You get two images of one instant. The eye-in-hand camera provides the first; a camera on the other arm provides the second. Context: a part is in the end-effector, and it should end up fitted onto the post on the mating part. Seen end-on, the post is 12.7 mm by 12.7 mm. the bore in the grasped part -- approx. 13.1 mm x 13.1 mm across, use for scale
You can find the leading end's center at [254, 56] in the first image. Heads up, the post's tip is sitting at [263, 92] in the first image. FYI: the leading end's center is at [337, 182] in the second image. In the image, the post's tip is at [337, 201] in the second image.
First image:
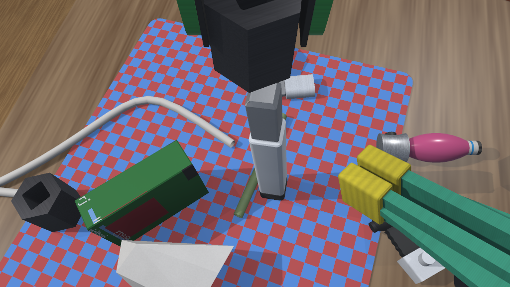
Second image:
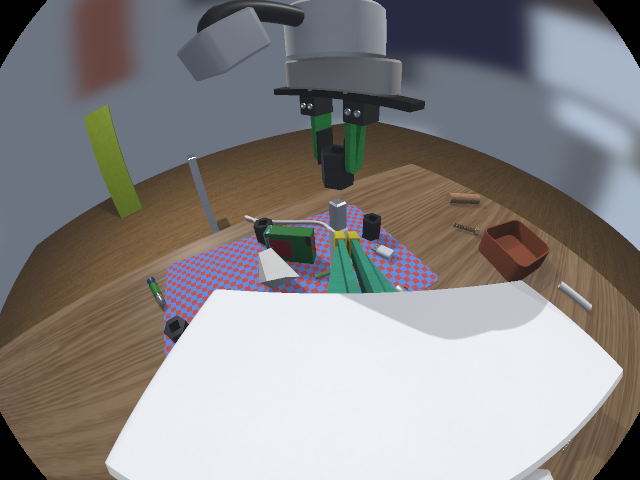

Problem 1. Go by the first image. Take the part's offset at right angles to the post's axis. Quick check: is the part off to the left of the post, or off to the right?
It's off to the left.
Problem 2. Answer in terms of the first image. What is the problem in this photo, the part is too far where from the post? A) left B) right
A
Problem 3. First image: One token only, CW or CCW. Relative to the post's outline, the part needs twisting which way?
CW
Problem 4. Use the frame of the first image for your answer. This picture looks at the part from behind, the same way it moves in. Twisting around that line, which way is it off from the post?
Counterclockwise.
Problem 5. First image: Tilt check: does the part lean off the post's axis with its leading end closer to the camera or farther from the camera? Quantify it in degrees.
farther, 3.9°
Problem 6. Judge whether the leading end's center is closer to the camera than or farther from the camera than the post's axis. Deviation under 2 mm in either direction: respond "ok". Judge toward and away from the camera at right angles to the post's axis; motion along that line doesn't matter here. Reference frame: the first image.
farther
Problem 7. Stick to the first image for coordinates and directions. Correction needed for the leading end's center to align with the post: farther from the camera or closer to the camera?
closer
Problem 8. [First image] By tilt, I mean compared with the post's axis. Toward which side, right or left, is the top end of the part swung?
right
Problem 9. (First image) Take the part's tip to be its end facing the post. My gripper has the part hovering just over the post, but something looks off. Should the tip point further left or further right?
Further right.
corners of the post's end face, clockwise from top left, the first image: [252, 79], [278, 82], [274, 104], [247, 101]
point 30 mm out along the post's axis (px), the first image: [257, 38]
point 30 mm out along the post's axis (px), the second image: [336, 171]
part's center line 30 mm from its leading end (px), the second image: [337, 151]
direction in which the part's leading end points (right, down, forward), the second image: [0.04, 0.71, 0.70]
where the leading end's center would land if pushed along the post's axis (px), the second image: [337, 199]
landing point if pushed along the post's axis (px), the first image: [258, 87]
